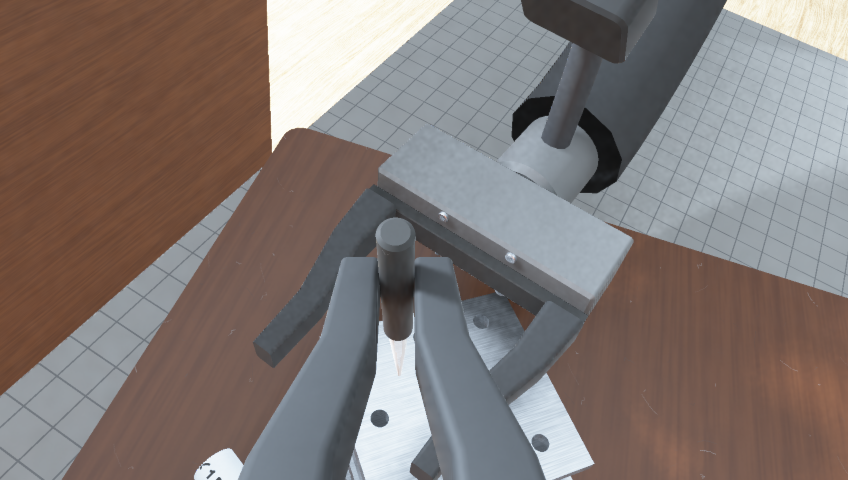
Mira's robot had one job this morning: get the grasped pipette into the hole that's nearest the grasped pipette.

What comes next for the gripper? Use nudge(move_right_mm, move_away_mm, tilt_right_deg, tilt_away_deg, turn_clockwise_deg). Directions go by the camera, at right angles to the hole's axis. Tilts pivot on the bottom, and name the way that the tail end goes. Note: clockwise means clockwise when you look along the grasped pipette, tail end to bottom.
nudge(-2.8, 0.2, 5, 11, 0)
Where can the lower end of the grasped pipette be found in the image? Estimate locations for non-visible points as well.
[399, 374]
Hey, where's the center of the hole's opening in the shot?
[379, 418]
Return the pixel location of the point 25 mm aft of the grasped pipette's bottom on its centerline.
[398, 350]
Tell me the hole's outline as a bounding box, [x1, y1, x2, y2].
[370, 409, 389, 427]
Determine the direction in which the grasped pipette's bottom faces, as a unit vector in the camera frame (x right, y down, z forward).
[-0.02, 0.49, 0.87]
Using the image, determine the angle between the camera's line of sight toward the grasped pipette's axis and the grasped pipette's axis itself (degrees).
17
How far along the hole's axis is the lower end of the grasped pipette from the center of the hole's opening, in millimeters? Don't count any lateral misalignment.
40.5 mm
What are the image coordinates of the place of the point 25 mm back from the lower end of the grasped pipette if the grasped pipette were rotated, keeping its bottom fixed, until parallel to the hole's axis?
[409, 338]
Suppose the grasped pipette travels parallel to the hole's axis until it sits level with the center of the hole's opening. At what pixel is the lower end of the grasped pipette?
[386, 420]
